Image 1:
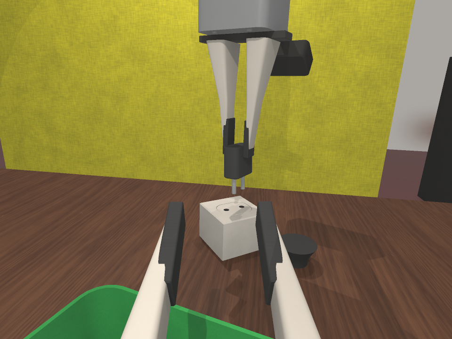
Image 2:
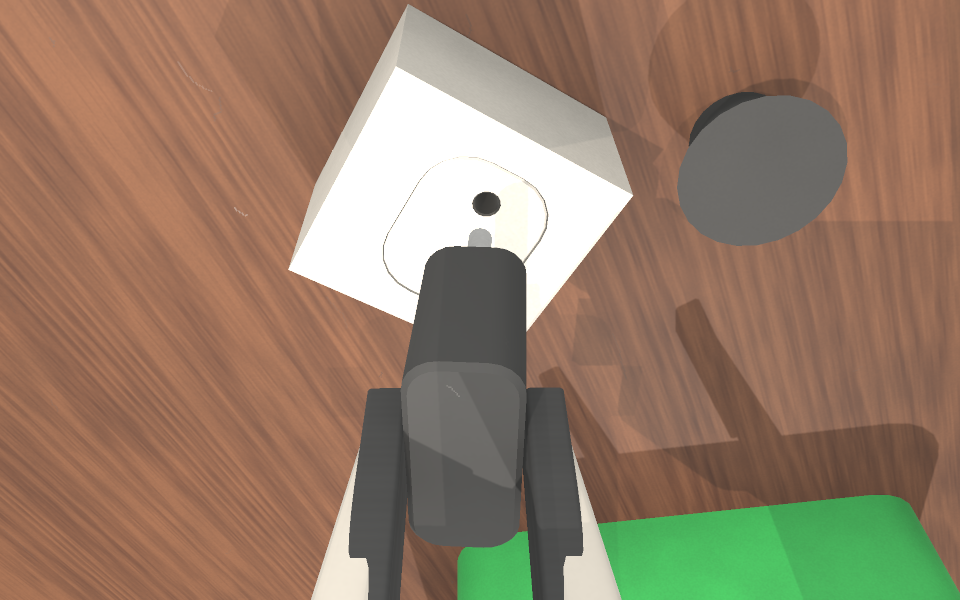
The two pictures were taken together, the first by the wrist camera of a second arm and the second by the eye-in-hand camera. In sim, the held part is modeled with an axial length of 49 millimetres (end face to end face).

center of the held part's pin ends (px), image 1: (238, 191)
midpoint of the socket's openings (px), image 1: (234, 208)
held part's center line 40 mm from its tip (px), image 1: (238, 154)
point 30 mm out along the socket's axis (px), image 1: (235, 181)
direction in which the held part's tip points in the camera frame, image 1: [0.01, 0.97, 0.22]
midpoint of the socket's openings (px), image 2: (464, 237)
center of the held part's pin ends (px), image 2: (479, 279)
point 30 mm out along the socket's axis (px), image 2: (464, 323)
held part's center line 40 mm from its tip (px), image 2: (467, 421)
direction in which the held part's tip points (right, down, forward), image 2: [0.05, -0.56, 0.82]
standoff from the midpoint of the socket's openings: 19.1 mm
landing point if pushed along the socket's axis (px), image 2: (478, 228)
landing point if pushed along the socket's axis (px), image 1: (237, 208)
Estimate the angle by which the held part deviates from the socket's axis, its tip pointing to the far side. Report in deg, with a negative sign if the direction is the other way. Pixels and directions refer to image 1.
-4
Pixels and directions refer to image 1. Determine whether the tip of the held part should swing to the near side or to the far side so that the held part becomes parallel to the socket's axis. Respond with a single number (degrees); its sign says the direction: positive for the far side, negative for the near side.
4
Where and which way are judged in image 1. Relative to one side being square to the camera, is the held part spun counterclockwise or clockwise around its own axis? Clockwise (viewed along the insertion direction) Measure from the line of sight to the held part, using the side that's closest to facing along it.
clockwise
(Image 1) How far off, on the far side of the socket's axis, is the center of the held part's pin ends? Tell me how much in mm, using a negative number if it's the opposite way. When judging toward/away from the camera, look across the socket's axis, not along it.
0.6
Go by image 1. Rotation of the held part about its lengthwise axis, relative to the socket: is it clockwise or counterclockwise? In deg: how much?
counterclockwise, 30°
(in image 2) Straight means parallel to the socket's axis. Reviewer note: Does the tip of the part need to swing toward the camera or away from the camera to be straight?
The tip needs to swing 2° toward the camera.
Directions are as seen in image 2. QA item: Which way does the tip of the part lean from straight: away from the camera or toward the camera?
The tip leans 2° away from the camera.
